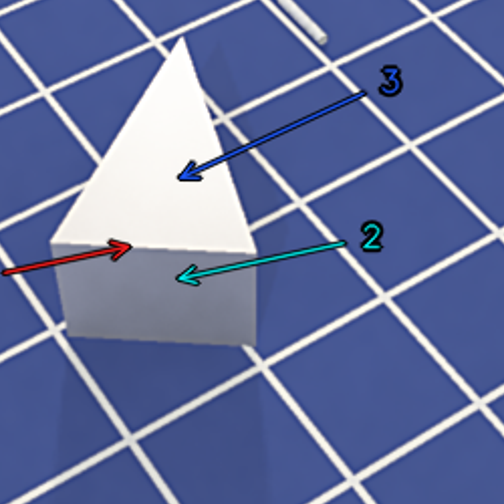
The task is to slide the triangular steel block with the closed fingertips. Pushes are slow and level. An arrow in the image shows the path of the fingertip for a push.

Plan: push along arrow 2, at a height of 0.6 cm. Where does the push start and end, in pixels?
From (343, 243) to (179, 278)

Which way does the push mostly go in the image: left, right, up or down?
left

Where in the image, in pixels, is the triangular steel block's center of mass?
(167, 221)

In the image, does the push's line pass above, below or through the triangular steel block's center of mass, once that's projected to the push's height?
Below it

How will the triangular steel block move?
It slides, and turns clockwise by about 40° (seen from above).
